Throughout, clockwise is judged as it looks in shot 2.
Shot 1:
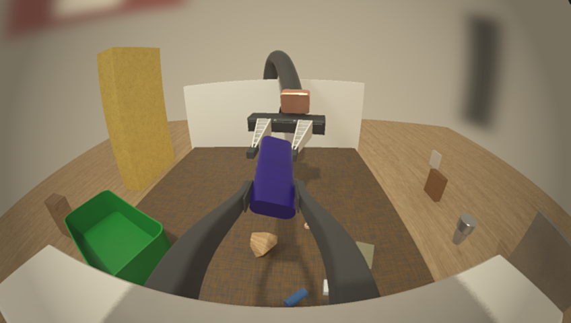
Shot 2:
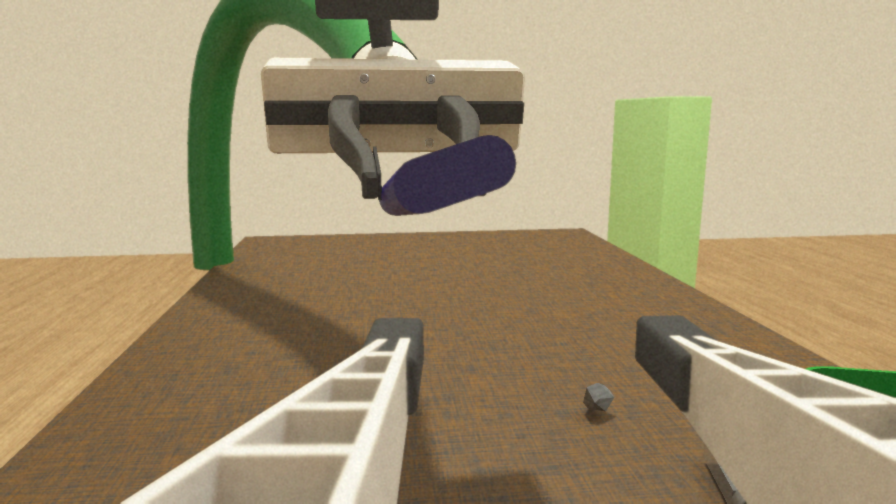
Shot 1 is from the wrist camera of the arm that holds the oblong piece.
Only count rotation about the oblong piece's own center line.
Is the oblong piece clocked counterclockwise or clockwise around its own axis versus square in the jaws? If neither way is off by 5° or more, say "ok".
Counterclockwise
